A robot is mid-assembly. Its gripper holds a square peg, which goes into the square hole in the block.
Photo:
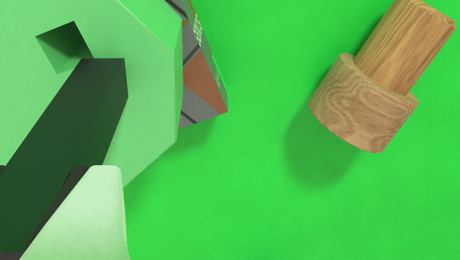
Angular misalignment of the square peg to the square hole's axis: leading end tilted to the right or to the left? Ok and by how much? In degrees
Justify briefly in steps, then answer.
Leading end at [105, 78]
50 mm back along its center line: [55, 173]
If it were straight, that would be at [55, 173]
The difference has a component of 0.0 px to the left
At about 5.17 px/mm, that's 0.0 / 5.17 = 0.0 mm
Its rear end leans asin(0.0 / 50) = 0° that way
Answer: 0 degrees
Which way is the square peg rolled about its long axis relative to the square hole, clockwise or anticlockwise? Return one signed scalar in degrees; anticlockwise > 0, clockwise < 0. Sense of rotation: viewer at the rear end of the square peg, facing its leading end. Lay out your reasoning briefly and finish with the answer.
Across its leading end, its midline runs from [84, 78] to [126, 77]
Matched to the square hole, that would run from [86, 85] to [124, 70]
So it's rolled about 21° clockwise
Answer: -21
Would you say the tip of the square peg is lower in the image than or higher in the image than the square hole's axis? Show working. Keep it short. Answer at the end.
Leading end at [105, 78], square hole at [65, 48]
Gap along the axis ≈ 2.3 mm
Pushed straight in, it lands at [107, 75]
Its miss has a component of 27.4 px toward the bottom of the picture
Scale that way ≈ 3.37 px/mm
Offset = 27.4 / 3.37 = 8.1 mm
Answer: Lower
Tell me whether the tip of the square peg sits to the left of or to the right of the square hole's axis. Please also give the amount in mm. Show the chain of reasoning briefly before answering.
Leading end at [105, 78], square hole at [65, 48]
Gap along the axis ≈ 2.3 mm
Pushed straight in, it lands at [107, 75]
Its miss has a component of 37.9 px to the right
Scale that way ≈ 3.55 px/mm
Offset = 37.9 / 3.55 = 10.7 mm
Answer: Right, 10.7 mm
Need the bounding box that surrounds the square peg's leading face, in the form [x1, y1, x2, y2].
[81, 58, 128, 97]
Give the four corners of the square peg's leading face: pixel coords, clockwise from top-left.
[81, 58], [124, 58], [128, 96], [87, 97]
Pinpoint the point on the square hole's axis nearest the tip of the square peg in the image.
[63, 50]
